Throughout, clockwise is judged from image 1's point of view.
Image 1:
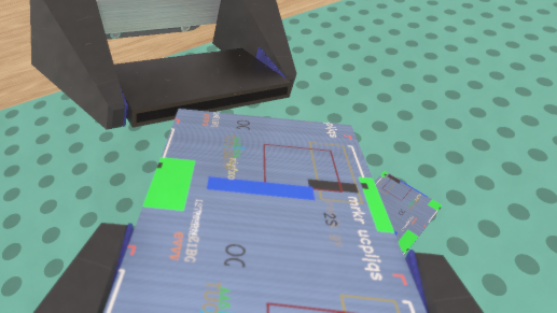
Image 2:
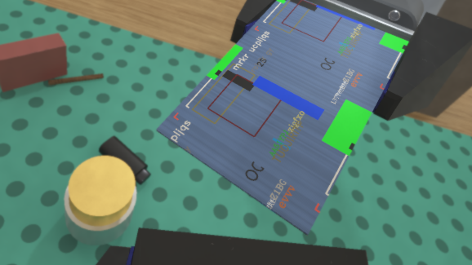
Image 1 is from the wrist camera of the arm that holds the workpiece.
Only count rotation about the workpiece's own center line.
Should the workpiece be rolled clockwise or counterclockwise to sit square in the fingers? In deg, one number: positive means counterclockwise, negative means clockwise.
+1
